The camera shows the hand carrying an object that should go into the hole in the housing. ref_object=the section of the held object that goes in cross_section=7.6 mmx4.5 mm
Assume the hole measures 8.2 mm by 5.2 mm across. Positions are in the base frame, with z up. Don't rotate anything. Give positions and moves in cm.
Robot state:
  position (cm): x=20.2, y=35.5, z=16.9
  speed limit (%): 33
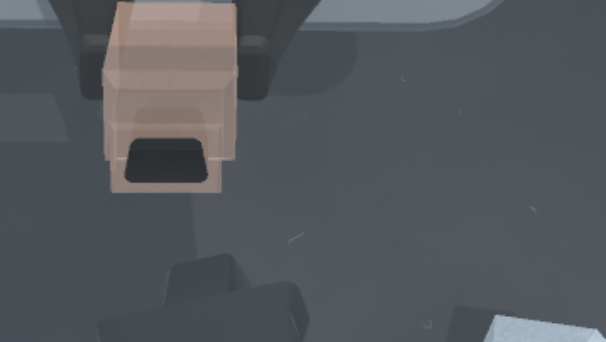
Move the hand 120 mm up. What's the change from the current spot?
x=0.0, y=0.0, z=12.0
